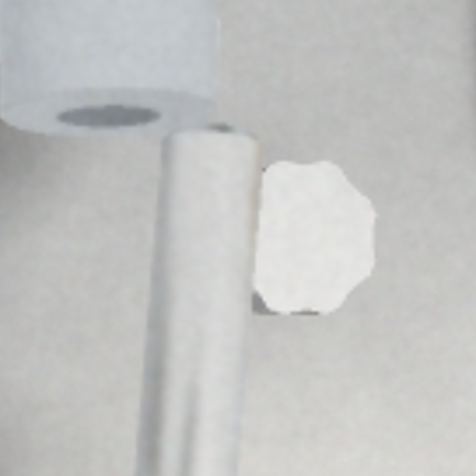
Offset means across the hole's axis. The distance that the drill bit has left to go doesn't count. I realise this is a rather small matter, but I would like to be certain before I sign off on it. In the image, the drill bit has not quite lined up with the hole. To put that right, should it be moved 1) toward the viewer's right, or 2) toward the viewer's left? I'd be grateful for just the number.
2
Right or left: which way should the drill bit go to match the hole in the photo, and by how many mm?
Left, 9 mm
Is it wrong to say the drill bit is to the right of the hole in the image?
No
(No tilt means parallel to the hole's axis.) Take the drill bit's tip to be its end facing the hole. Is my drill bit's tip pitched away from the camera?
Yes.
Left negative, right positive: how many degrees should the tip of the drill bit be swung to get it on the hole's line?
-6°
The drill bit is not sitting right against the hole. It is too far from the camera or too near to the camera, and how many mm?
Too near to the camera, by 8 mm.
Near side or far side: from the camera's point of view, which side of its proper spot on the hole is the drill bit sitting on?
Near side
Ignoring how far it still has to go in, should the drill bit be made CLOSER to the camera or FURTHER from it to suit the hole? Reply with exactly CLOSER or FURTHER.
FURTHER
